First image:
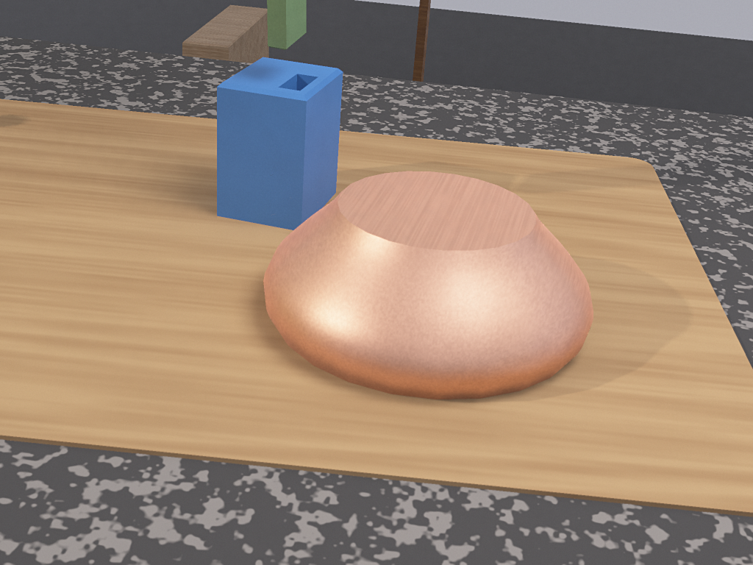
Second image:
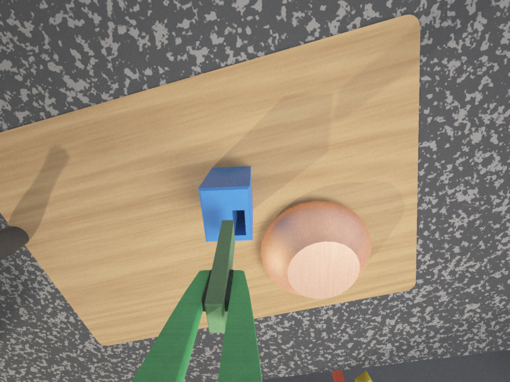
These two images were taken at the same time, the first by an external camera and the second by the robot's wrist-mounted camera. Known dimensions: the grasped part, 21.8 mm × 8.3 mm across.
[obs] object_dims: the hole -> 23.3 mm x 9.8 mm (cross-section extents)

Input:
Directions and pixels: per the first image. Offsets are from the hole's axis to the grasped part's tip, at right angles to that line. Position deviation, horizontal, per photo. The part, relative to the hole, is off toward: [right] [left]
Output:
Left
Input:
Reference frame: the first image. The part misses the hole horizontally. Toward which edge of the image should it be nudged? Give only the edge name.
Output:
right
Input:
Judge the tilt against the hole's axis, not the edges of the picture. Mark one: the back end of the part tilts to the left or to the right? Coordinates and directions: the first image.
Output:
left
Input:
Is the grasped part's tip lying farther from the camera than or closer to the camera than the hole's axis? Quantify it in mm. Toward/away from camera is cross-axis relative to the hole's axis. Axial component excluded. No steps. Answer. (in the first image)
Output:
farther, 4.4 mm
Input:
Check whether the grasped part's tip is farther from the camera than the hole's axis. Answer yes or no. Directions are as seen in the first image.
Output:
yes
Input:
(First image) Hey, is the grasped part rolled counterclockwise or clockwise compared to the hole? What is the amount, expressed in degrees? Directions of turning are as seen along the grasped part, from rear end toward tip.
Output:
clockwise, 2 degrees
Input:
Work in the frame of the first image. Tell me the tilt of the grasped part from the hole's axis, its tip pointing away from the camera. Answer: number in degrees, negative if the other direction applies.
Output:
6
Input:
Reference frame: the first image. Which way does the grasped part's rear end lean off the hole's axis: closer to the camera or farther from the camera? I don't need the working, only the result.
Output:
closer
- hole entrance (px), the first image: (298, 82)
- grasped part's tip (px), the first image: (287, 40)
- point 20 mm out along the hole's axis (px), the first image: (300, 35)
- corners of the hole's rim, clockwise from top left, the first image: (278, 87), (297, 73), (318, 76), (300, 90)
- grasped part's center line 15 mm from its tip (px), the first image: (287, 6)
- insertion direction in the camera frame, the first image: [-0.07, 0.89, 0.46]
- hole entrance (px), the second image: (239, 223)
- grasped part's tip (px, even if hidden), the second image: (228, 231)
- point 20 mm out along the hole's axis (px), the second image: (237, 236)
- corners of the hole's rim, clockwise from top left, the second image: (232, 210), (244, 210), (246, 235), (234, 235)
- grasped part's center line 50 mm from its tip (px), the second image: (220, 289)
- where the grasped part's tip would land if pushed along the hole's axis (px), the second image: (231, 220)
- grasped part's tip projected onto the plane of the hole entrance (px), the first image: (286, 78)
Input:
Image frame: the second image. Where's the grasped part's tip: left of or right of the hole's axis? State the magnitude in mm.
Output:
left, 6.9 mm
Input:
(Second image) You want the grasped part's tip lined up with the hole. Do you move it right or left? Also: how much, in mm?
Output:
right, 6.9 mm
